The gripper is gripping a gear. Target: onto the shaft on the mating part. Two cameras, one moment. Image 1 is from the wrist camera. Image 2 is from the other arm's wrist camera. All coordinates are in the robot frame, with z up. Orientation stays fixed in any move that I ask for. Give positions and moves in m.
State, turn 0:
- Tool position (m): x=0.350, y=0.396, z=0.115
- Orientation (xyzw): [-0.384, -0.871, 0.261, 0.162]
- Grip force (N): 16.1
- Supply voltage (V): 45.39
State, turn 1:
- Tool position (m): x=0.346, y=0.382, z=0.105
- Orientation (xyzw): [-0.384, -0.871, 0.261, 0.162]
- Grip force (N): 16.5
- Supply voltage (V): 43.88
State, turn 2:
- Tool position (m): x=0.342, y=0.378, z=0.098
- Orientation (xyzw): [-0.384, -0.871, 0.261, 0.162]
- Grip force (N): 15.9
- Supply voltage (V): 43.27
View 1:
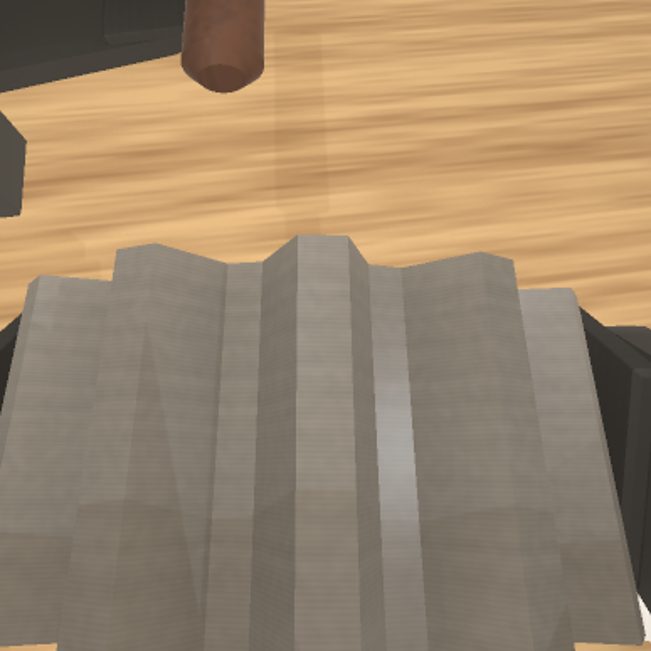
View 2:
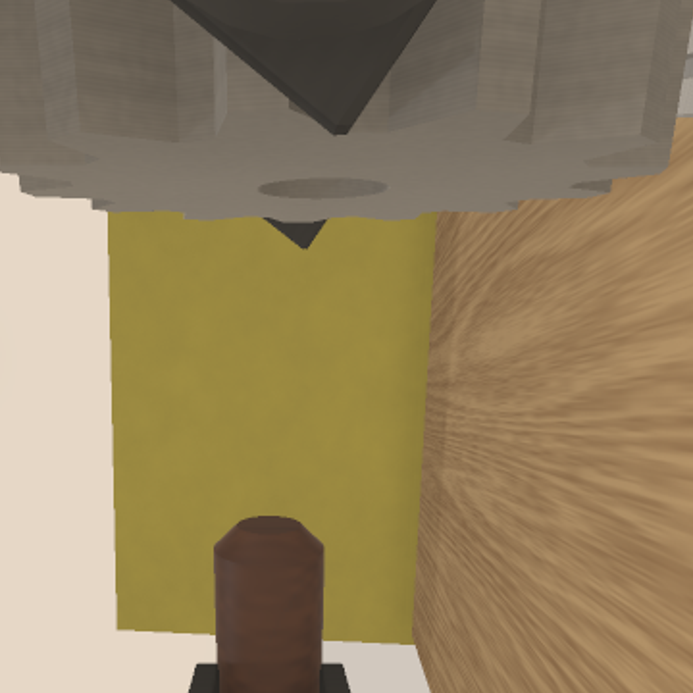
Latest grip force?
15.9 N

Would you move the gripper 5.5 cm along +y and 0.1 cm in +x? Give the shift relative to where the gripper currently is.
x=0.001, y=0.055, z=0.000
